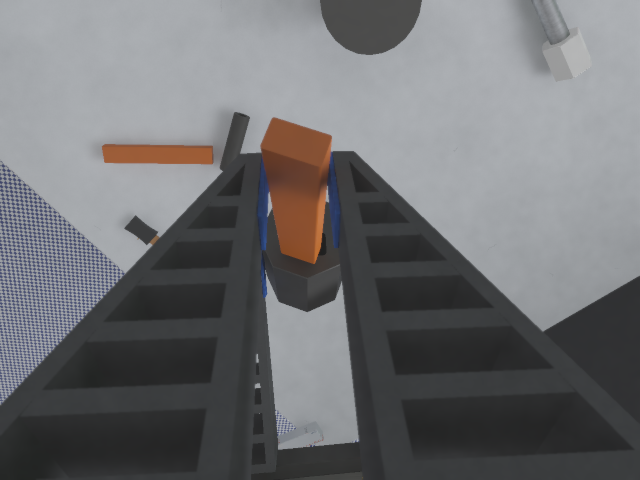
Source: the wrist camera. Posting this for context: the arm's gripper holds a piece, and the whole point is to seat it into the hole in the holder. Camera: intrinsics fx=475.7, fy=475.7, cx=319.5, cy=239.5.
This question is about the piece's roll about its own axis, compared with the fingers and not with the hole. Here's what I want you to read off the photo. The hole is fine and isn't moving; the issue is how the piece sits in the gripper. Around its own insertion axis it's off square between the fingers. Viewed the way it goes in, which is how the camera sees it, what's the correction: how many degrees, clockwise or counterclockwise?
21 degrees counterclockwise

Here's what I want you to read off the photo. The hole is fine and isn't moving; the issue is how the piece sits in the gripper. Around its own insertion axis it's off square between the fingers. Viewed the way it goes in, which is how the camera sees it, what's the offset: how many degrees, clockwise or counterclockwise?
21 degrees clockwise

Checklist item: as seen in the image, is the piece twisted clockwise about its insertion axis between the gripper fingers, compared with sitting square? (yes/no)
Yes

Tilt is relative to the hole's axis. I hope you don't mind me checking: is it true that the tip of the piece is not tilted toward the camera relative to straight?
Yes

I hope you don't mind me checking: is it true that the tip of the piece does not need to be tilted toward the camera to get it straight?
No

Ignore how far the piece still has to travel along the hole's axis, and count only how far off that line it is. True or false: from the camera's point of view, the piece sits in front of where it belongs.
True

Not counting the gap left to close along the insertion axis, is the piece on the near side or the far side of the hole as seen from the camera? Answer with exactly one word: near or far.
near

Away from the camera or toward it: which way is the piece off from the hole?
toward

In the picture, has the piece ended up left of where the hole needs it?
Yes

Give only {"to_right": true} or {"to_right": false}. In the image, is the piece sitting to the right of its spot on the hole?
{"to_right": false}

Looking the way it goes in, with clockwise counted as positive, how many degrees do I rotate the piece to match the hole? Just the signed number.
-21

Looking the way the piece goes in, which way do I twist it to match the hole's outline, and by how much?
Counterclockwise, 21°
